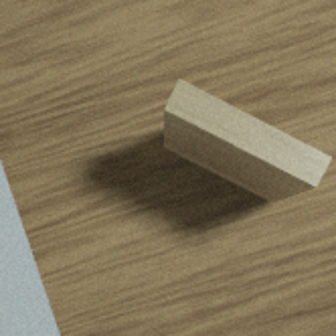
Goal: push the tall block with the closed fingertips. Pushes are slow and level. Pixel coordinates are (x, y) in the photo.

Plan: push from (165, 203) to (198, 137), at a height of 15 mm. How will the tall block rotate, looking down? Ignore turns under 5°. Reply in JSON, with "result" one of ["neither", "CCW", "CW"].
{"result": "CW"}
